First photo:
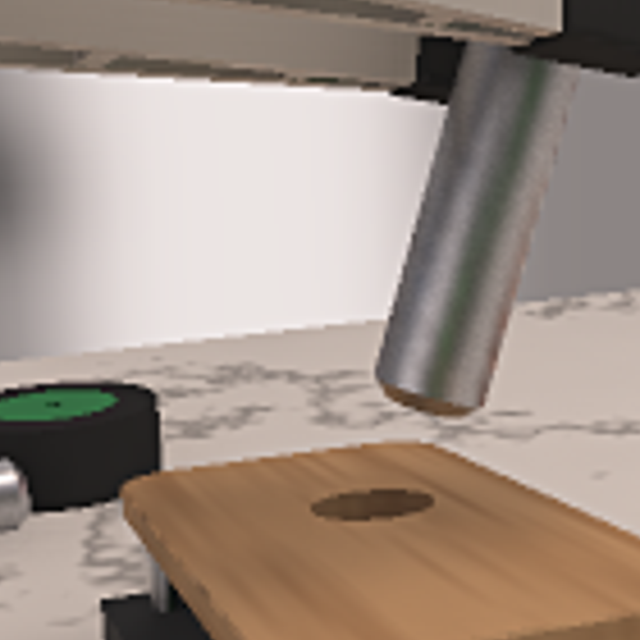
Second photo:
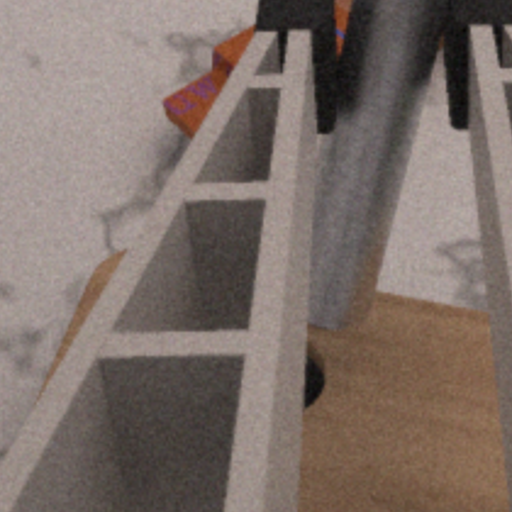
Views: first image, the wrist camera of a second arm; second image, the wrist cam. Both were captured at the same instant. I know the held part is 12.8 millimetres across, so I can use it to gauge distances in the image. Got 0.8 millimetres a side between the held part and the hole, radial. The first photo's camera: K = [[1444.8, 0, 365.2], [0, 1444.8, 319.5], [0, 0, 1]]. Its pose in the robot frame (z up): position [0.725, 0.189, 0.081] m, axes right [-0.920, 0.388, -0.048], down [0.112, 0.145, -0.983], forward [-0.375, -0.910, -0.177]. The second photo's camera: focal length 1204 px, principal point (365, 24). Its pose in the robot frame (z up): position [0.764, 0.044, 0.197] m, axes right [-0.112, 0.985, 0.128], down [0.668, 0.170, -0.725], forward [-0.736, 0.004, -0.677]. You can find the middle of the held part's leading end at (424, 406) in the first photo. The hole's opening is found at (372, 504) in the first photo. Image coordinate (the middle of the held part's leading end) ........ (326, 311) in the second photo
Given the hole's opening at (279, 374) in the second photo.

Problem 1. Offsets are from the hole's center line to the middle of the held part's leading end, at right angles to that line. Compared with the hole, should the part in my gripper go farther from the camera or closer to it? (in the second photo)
It should go closer to the camera.

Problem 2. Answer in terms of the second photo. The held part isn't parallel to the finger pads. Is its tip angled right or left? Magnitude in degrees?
Left, 14°

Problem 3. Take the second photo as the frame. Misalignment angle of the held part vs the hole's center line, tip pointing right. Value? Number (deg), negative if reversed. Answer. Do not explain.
-9

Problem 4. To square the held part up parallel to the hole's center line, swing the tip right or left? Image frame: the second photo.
Right

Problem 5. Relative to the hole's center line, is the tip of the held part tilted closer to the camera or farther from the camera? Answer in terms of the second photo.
Closer

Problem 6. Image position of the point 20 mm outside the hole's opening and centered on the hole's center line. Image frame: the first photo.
(360, 331)

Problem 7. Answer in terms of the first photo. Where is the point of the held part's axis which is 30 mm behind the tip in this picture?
(498, 144)

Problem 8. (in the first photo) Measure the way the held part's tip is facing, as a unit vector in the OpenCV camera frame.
[-0.27, 0.96, 0.09]

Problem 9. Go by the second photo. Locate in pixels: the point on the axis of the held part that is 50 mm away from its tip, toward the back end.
(397, 14)

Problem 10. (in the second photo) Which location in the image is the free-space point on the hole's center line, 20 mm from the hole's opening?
(281, 298)

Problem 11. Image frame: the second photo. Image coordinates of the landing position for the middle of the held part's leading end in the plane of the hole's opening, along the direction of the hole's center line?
(323, 354)

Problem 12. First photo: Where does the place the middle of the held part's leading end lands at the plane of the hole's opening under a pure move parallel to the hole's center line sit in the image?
(430, 508)

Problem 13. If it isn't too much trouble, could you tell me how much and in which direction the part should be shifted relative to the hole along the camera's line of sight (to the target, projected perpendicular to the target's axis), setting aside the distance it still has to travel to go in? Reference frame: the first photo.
3.9 mm away from the camera

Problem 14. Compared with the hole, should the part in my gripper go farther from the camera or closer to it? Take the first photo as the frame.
It should go farther from the camera.
